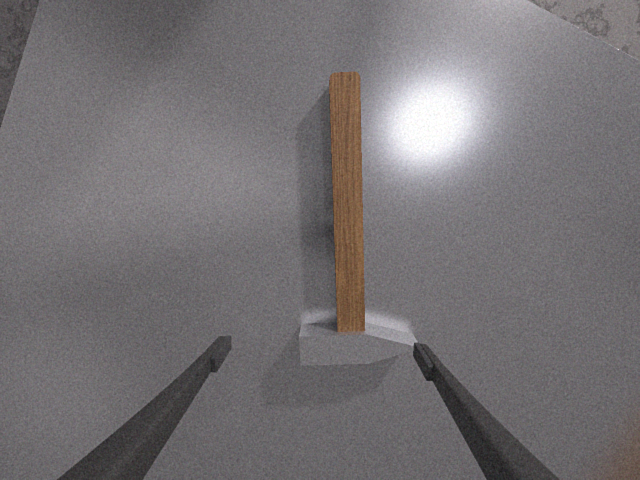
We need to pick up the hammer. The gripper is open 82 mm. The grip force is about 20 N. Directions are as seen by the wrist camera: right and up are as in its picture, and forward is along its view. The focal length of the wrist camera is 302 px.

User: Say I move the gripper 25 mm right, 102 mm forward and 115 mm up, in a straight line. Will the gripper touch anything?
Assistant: No.
